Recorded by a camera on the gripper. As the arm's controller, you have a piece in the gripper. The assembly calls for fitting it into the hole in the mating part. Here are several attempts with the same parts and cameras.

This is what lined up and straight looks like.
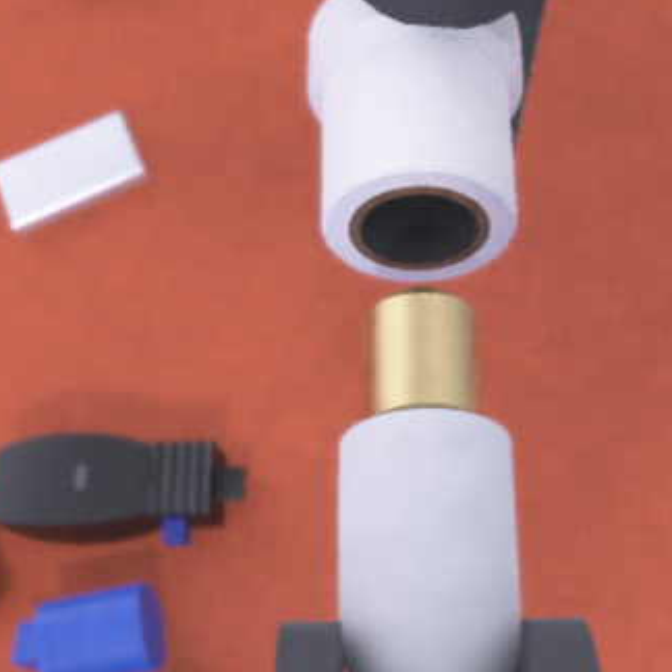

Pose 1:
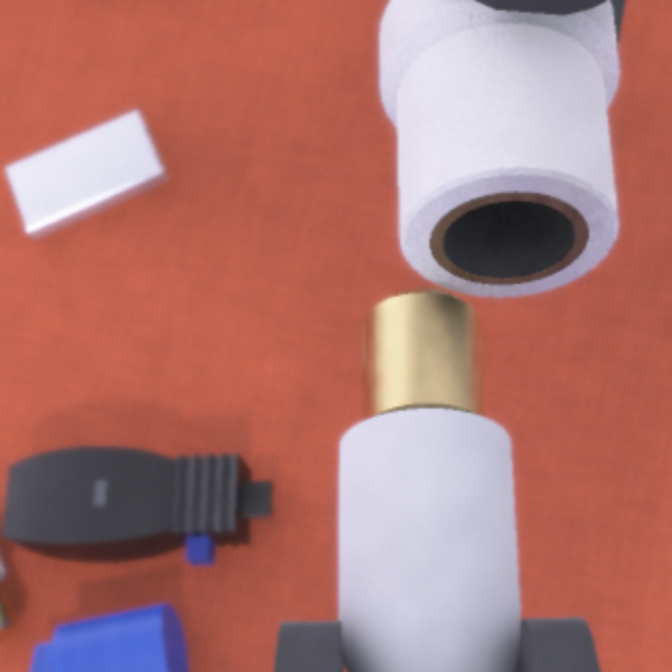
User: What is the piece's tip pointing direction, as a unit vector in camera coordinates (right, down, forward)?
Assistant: [-0.02, -0.92, 0.39]

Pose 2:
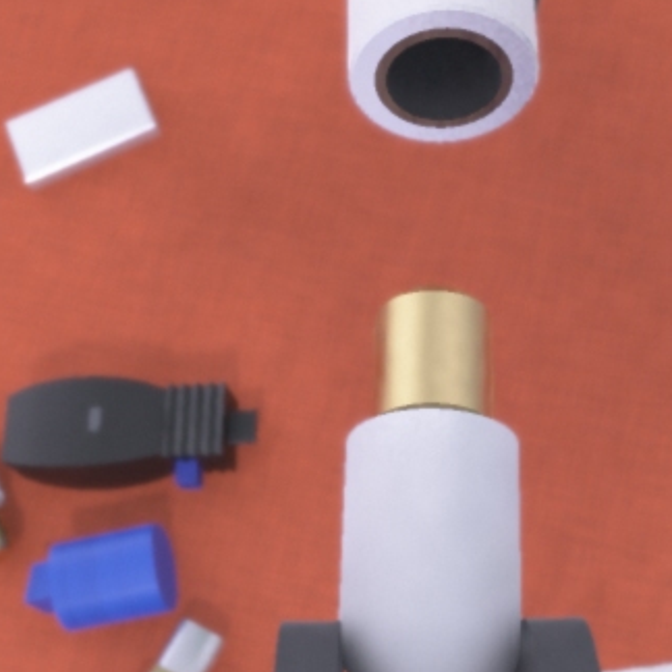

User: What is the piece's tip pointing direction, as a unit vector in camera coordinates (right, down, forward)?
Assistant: [0.02, -0.93, 0.37]

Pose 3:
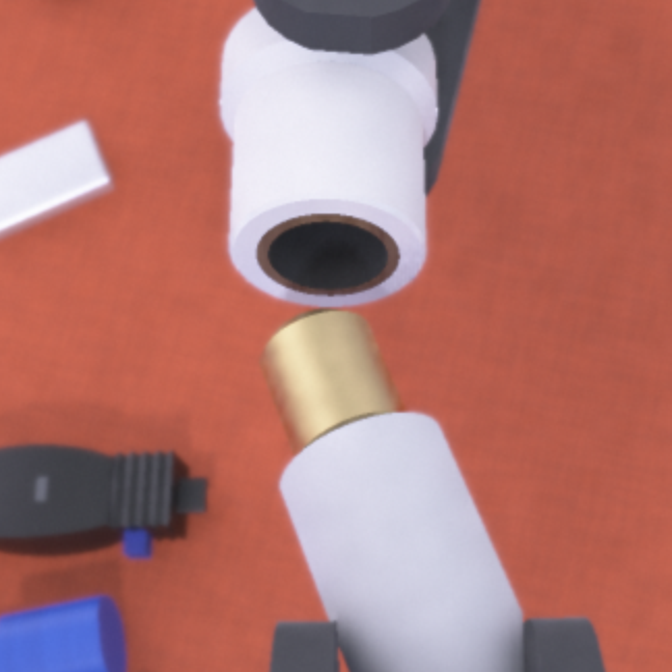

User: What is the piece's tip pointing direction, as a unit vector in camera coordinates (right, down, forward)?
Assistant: [-0.36, -0.85, 0.39]

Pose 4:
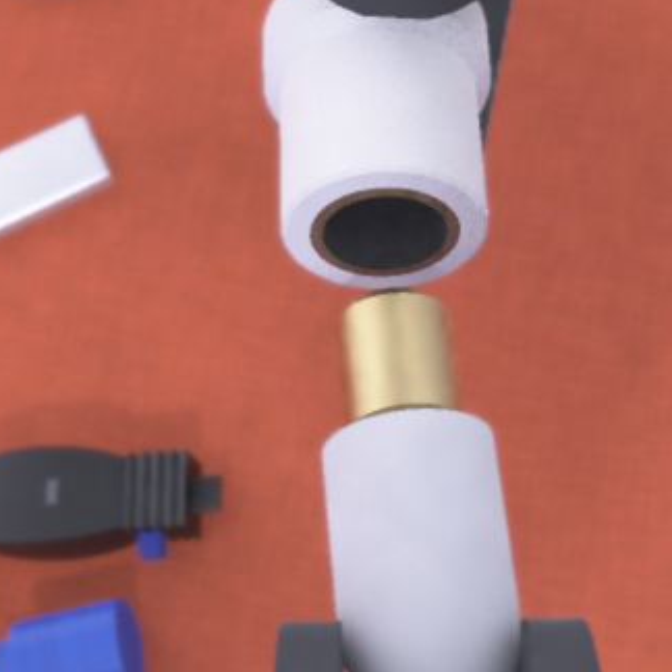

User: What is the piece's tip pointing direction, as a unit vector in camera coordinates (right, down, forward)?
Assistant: [-0.11, -0.92, 0.38]

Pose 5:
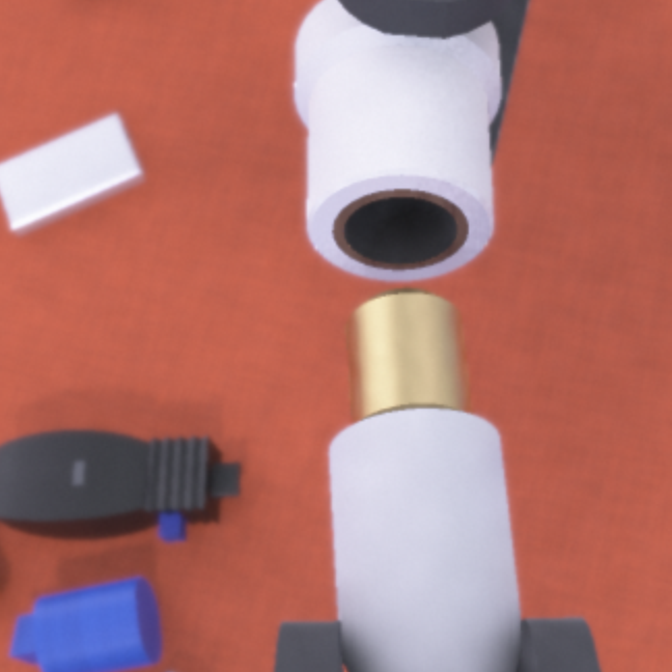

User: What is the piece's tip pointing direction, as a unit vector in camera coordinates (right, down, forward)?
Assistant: [-0.08, -0.92, 0.39]

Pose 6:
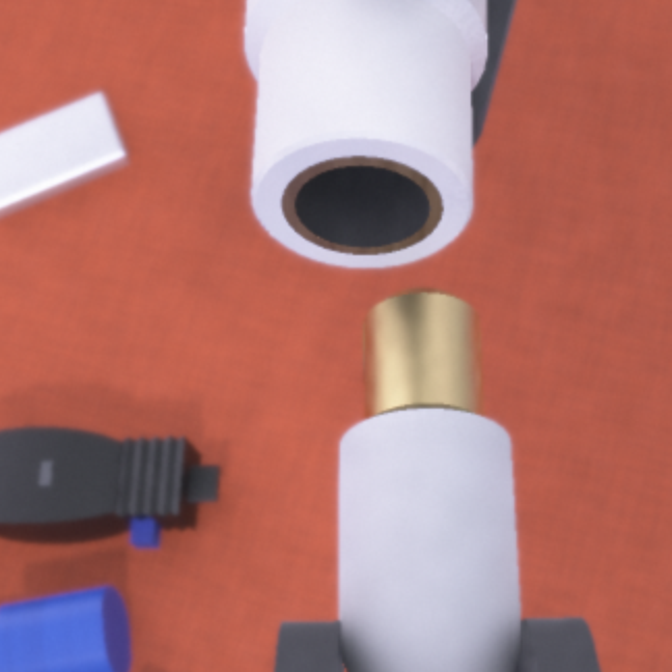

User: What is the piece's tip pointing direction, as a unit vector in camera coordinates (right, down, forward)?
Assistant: [-0.02, -0.92, 0.39]

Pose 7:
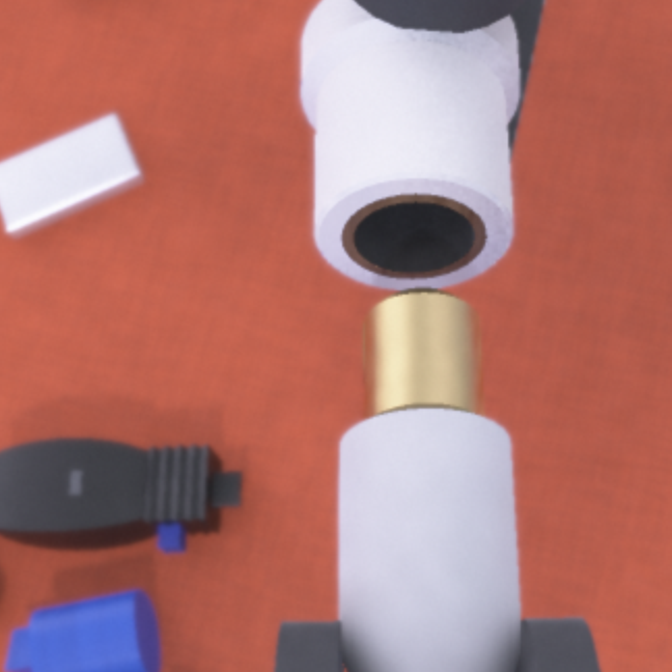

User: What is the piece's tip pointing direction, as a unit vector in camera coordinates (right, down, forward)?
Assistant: [-0.02, -0.92, 0.39]
